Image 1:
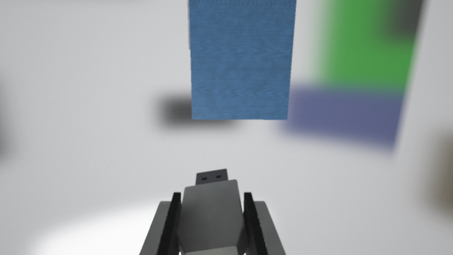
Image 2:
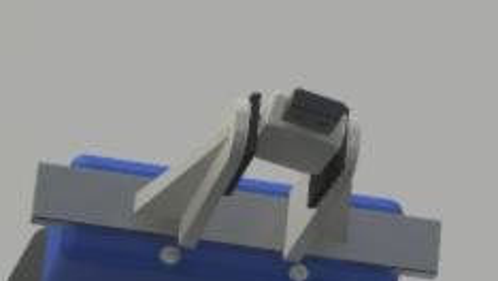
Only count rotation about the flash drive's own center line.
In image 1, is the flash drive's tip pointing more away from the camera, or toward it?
Away
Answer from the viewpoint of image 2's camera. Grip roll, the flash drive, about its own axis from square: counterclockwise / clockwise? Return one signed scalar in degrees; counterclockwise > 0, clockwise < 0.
-10
